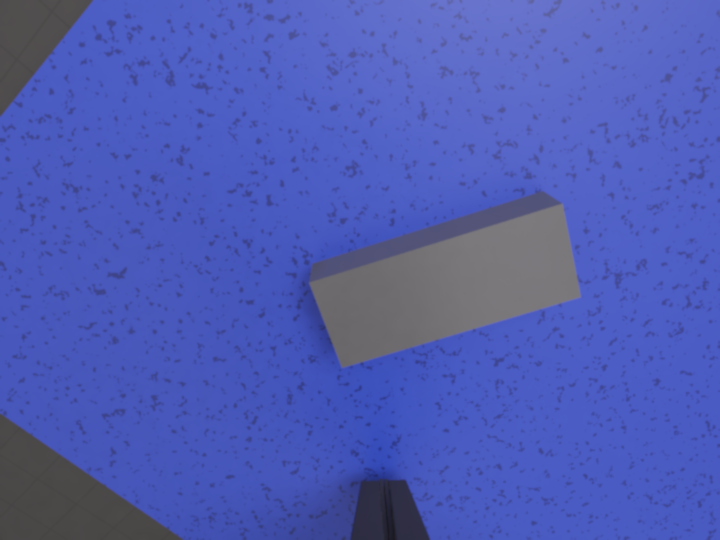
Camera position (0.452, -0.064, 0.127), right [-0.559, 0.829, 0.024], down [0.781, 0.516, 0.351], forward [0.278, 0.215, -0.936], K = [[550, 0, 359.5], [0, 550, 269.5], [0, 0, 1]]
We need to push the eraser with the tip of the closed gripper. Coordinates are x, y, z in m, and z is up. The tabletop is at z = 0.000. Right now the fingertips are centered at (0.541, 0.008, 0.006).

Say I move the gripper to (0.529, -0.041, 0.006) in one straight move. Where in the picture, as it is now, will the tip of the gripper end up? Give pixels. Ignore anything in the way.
(250, 387)

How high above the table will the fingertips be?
0.006 m

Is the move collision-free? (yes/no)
yes

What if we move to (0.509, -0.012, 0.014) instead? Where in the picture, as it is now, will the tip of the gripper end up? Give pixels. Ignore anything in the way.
(394, 404)
